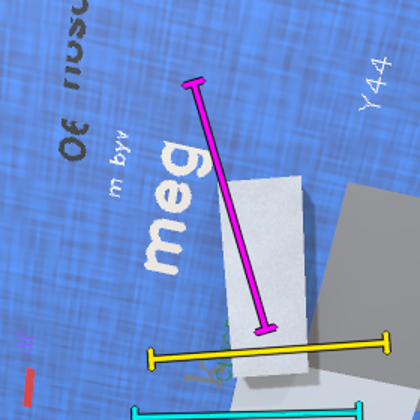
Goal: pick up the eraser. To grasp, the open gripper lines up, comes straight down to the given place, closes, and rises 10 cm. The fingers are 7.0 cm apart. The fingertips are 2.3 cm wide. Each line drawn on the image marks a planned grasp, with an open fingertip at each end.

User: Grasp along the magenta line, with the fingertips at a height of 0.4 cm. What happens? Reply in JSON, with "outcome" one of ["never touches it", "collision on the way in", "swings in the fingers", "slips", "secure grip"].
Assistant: {"outcome": "collision on the way in"}
